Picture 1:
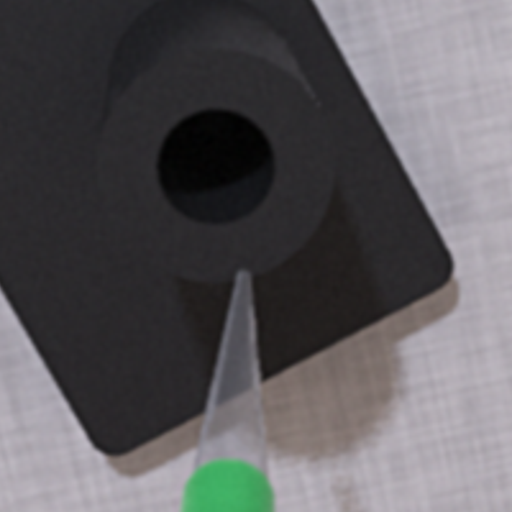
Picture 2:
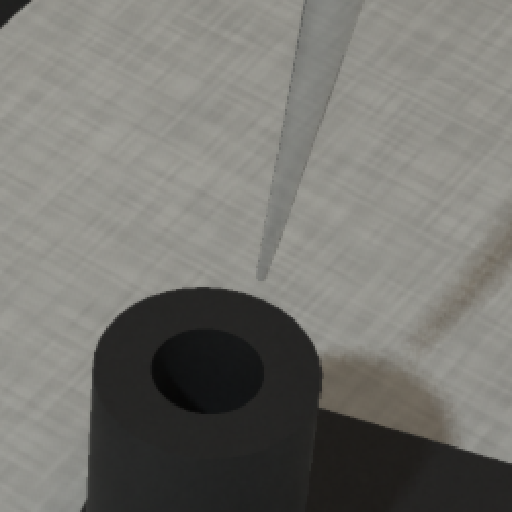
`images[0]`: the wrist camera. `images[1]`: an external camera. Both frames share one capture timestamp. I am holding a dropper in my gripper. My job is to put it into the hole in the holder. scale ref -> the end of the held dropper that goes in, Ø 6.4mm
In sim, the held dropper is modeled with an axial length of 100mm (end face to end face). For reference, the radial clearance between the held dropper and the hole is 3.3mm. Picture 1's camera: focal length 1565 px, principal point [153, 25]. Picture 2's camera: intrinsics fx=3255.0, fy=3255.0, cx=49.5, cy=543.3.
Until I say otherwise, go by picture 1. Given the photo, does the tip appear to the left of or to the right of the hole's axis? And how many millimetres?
0.9 mm right
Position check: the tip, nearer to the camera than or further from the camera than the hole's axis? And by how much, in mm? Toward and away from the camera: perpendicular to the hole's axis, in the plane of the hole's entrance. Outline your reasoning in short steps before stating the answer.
Picture 1: tip at [243, 275], hole at [216, 167]
Picture 2: tip at [261, 276], hole at [207, 370]
Let g be the gap along the axis, d the offset away from picture 1's camera, and s the offset to the right in picture 1
s ≈ 0.9 mm
In picture 1 it looks 11.7 mm out along the axis: 0.24 g + 0.97 d - 0.01 s = 11.7
In picture 2 it looks 11.1 mm out along the axis: 0.67 g + 0.62 d + 0.41 s = 11.1
Solving: g = 6.3 mm, d = 10.5 mm
Answer: 10.5 mm further
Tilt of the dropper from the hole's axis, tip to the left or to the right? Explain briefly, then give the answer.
Tip at [243, 275]
30 mm back along its center line: [235, 403]
If it were straight, that would be at [264, 381]
The difference has a component of 32.3 px to the left
At about 11.56 px/mm, that's 32.3 / 11.56 = 2.8 mm
Its tail end leans asin(2.8 / 30) = 5° that way, so its tip points to the right
Answer: right
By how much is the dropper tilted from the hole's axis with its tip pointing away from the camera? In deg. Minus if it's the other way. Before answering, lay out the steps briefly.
If it were straight, the dropper would be seen about 18° from end-on
It's seen about 21° from end-on
Its tail end leans 21 - 18 = 3° further from the camera, so its tip points nearer to the camera
Answer: -3
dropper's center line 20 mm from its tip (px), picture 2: [293, 152]
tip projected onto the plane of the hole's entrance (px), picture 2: [257, 314]
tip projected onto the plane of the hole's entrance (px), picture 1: [240, 257]
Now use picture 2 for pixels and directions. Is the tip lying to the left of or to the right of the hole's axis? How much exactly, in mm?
5.0 mm right
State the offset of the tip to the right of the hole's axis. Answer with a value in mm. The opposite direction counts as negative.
5.0
